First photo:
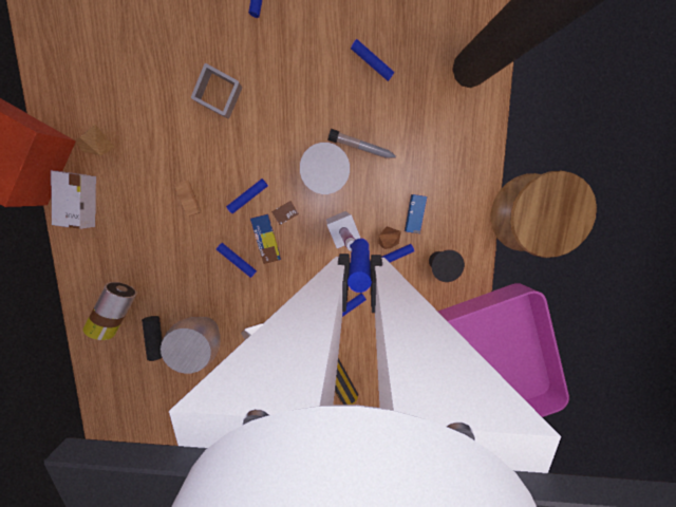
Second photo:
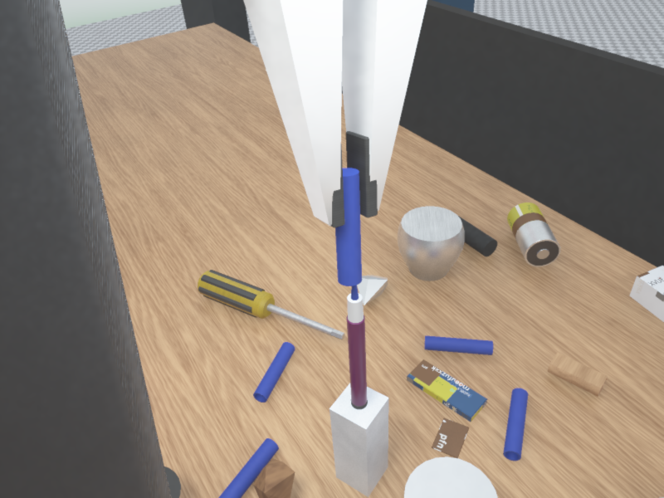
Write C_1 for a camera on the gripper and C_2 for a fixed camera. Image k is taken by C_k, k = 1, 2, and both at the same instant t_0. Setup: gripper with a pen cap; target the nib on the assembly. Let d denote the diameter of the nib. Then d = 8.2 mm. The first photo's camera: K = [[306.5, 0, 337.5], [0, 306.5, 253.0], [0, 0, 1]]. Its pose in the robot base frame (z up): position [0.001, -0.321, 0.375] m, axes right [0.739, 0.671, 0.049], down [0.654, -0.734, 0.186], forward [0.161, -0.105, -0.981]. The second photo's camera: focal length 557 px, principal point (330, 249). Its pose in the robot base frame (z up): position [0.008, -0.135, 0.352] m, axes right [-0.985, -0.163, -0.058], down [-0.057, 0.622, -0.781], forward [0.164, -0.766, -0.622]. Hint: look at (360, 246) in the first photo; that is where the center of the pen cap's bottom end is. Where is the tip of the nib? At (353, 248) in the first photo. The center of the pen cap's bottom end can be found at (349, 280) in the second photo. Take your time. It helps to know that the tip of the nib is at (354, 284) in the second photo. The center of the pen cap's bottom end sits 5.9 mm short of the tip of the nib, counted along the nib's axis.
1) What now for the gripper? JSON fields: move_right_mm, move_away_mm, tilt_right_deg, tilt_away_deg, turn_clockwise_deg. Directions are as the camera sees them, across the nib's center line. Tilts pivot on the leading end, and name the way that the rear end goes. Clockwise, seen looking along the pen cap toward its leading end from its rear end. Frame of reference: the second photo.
{"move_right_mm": 2.0, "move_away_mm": 4.1, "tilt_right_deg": 0, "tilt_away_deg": -13, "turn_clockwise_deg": 0}
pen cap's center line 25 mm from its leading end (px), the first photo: (360, 260)
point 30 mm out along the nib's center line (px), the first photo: (358, 256)
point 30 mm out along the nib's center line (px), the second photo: (352, 234)
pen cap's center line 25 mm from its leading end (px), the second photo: (348, 232)
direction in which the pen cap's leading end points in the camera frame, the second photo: [0.05, 0.90, 0.44]
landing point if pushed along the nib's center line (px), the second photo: (350, 289)
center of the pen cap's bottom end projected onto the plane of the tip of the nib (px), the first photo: (359, 244)
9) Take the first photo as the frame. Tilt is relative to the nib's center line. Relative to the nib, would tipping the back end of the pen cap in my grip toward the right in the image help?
Yes
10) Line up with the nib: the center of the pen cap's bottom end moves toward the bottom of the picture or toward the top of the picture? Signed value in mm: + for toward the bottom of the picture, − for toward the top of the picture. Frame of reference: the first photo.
2.3
